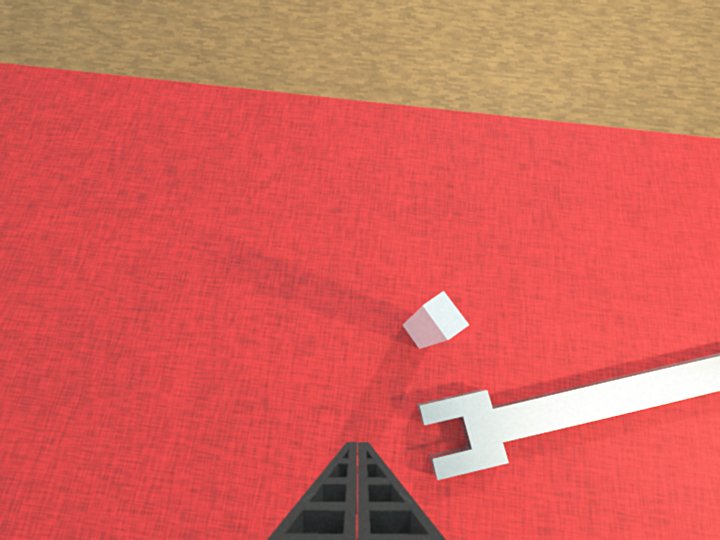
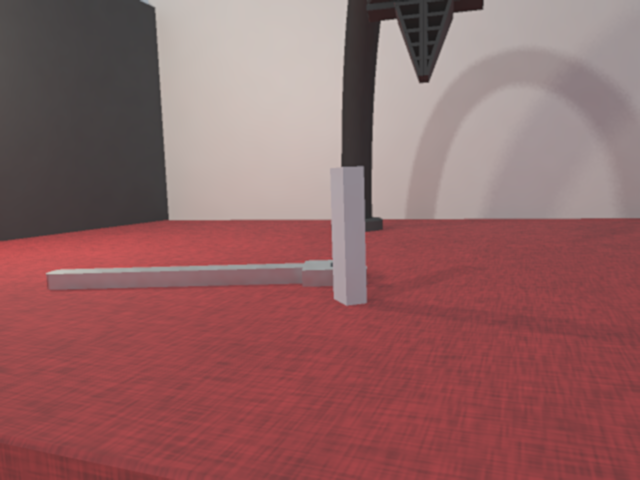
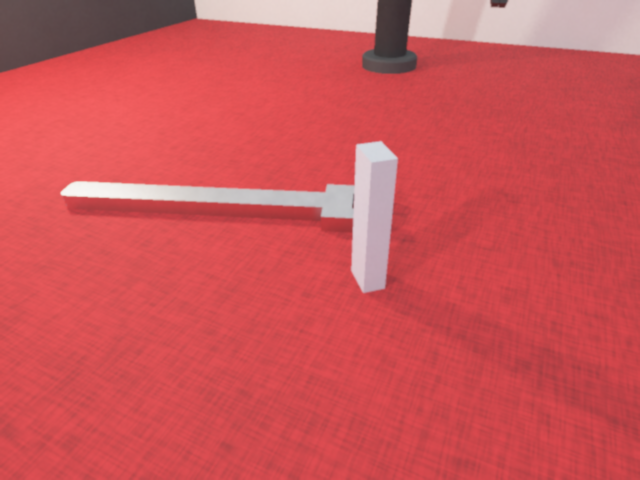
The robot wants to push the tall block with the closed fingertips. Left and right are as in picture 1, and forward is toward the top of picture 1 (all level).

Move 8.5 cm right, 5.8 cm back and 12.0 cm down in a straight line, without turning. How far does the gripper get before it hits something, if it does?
All the way
